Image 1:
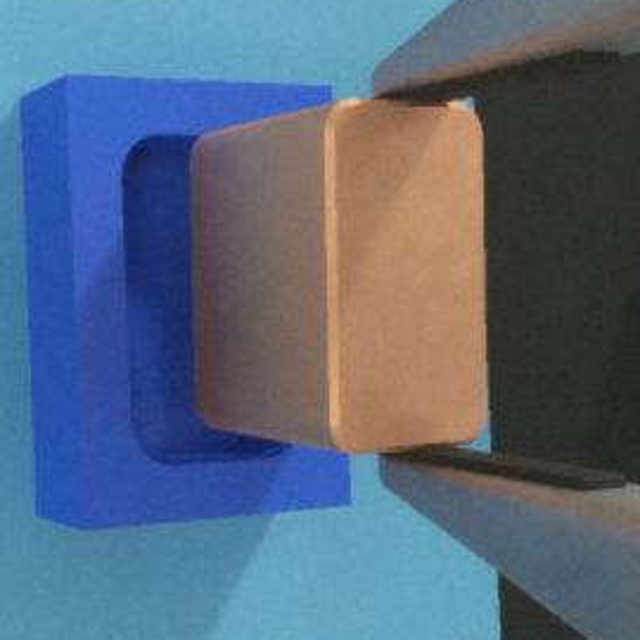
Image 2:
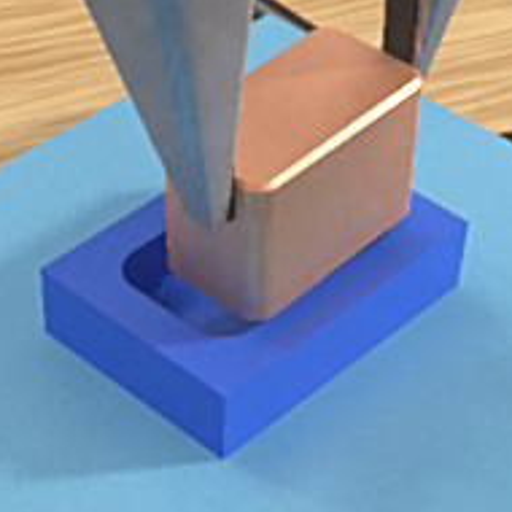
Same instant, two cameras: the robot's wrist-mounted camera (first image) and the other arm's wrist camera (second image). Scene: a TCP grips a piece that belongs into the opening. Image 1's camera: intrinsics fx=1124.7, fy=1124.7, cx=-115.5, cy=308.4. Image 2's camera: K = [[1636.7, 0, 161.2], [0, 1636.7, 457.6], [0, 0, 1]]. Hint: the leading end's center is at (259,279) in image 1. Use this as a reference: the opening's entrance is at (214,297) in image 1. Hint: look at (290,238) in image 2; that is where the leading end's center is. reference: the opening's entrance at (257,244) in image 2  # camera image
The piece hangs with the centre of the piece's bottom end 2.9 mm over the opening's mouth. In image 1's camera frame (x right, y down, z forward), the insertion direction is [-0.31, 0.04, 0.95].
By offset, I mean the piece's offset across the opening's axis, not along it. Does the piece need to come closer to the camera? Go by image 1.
Yes.
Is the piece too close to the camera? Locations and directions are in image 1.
No.
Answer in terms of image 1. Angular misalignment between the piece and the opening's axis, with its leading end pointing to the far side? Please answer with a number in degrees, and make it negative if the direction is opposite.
0
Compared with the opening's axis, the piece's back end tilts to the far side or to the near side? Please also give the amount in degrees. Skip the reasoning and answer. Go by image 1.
0°
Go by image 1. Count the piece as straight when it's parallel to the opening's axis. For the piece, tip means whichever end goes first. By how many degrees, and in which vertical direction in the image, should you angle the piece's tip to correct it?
3° down
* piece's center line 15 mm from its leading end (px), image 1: (344,277)
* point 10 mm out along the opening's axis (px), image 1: (265,293)
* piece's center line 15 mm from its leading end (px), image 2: (292,158)
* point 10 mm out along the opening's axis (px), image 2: (260,192)
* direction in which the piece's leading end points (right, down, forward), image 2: [0.04, 0.66, 0.75]
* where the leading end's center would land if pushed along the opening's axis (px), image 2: (289,252)
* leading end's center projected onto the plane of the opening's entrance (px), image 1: (245,281)
